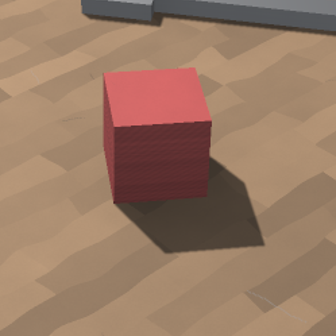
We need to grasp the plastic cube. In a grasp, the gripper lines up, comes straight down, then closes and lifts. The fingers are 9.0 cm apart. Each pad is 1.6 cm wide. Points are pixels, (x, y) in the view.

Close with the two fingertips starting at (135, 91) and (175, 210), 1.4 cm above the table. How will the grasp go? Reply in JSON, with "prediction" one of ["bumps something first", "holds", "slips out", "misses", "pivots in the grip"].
{"prediction": "holds"}
